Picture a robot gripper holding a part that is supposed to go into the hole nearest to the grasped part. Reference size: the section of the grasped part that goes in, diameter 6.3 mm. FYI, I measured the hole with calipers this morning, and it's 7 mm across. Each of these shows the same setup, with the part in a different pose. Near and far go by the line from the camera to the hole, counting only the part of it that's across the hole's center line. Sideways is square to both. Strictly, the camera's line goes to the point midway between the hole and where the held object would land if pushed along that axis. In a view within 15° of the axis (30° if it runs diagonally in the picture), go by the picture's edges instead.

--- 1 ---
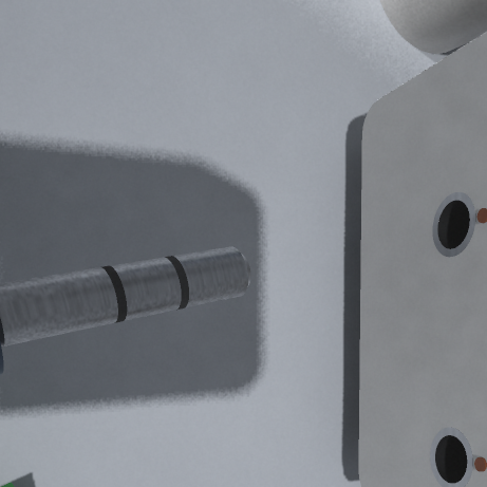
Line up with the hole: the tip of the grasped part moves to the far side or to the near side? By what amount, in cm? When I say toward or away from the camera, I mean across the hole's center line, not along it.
Near side, 0.50 cm
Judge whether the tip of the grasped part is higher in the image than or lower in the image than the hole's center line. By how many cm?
Lower, 1.01 cm
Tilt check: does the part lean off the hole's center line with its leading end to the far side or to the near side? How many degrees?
Far side, 8°
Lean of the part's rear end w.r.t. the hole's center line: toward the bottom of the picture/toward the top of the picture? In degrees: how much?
Down, 14°
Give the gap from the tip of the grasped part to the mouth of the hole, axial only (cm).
2.96 cm

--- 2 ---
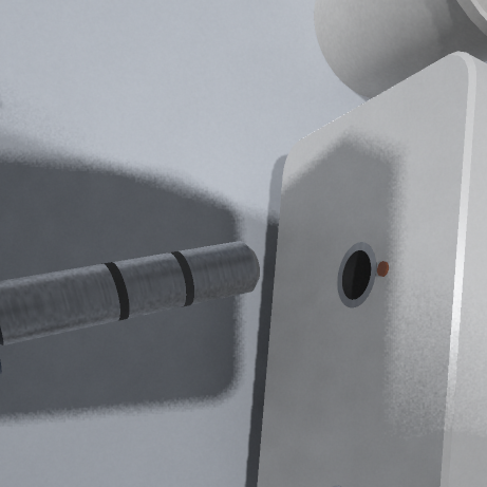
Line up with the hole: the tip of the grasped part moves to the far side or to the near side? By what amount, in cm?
Far side, 0.05 cm
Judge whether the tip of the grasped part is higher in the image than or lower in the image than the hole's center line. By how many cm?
Lower, 0.17 cm
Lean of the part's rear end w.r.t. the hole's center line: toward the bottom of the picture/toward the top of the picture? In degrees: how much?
Down, 20°
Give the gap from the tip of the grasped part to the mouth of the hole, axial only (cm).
1.61 cm

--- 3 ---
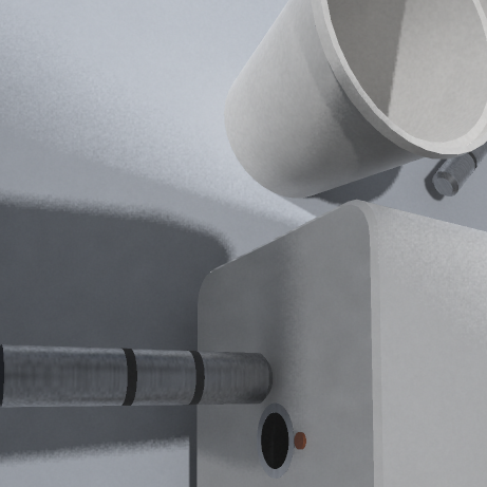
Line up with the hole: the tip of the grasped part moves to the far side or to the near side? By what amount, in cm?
Near side, 0.22 cm
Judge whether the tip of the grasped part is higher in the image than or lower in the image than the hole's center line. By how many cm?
Higher, 0.77 cm
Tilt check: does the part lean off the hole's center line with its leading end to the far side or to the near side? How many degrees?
Near side, 3°
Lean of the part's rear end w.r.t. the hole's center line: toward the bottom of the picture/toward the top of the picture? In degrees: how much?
Down, 1°
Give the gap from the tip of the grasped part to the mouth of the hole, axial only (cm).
0.03 cm

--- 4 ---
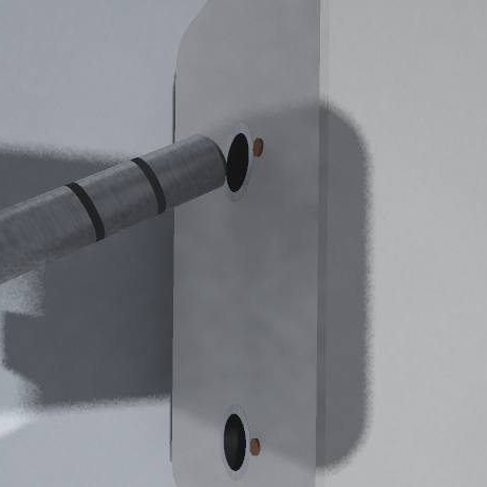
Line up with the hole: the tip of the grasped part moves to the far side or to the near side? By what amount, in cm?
0.00 cm
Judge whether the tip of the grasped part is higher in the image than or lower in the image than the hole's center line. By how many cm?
0.00 cm
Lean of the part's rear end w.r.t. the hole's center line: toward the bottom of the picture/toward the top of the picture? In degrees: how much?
Down, 29°
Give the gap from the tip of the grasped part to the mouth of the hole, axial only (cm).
0.27 cm
